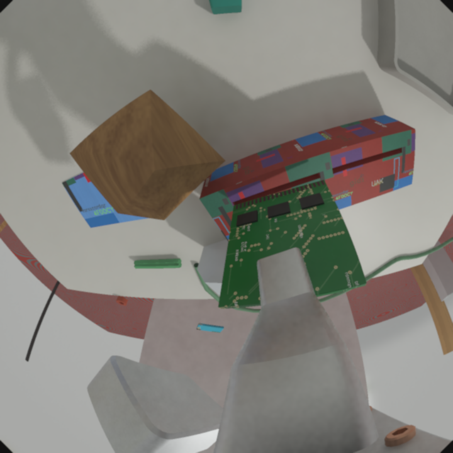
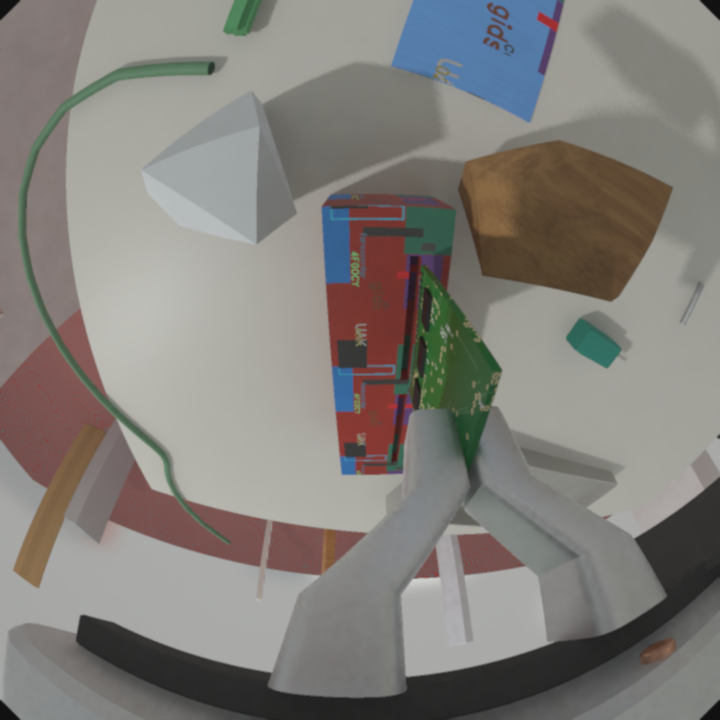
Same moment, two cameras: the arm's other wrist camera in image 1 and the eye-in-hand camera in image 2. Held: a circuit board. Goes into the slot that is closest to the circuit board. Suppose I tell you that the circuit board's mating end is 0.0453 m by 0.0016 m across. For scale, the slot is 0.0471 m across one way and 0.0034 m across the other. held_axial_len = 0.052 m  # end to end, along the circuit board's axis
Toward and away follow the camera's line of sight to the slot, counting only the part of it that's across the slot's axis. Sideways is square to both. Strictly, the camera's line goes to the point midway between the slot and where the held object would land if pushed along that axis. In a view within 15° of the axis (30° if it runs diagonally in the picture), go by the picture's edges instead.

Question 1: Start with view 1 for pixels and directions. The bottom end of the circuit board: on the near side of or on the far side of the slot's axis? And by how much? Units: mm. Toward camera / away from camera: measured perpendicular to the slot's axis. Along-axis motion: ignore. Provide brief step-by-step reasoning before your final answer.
View 1: leading end at (278, 193), slot at (276, 189)
View 2: leading end at (417, 336), slot at (410, 325)
Let g be the gap along the axis, d the offset away from view 1's camera, and s the offset to the right in view 1
s ≈ 0.1 mm
In view 1 it looks 2.0 mm out along the axis: 0.54 g + 0.84 d = 2.0
In view 2 it looks 3.8 mm out along the axis: 0.53 g - 0.29 d + 0.79 s = 3.8
Solving: g = 6.2 mm, d = -1.6 mm
Final answer: near side, 1.6 mm
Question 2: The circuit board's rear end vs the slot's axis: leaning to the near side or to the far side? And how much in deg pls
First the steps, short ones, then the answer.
Leading end at (278, 193)
30 mm back along its center line: (284, 242)
If it were straight, that would be at (291, 240)
The difference has a component of 0.3 px to the far side
At about 1.88 px/mm, that's 0.3 / 1.88 = 0.2 mm
Its rear end leans asin(0.2 / 30) = 0° that way
Final answer: 0°
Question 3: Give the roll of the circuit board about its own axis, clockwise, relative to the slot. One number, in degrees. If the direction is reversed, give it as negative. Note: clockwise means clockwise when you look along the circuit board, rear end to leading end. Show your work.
Across its leading end, its midline runs from (234, 206) to (323, 181)
Matched to the slot, that would run from (234, 206) to (323, 181)
So it's rolled about 0°
Final answer: 0
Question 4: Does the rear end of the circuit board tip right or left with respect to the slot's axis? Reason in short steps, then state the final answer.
Leading end at (278, 193)
30 mm back along its center line: (284, 242)
If it were straight, that would be at (291, 240)
The difference has a component of 7.2 px left
At about 2.81 px/mm, that's 7.2 / 2.81 = 2.6 mm
Its rear end leans asin(2.6 / 30) = 5° that way, so its leading end points right
Final answer: left
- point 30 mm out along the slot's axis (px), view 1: (288, 231)
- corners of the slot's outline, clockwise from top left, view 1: (232, 202), (319, 172), (320, 177), (234, 207)
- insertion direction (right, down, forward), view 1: [0.04, -0.67, 0.74]
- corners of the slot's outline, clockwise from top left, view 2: (410, 255), (421, 256), (409, 380), (399, 380)
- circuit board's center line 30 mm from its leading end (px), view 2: (439, 397)
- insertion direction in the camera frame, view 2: [-0.01, -0.60, 0.80]
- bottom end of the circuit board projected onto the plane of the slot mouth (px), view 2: (414, 325)
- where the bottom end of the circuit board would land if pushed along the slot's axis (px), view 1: (276, 187)
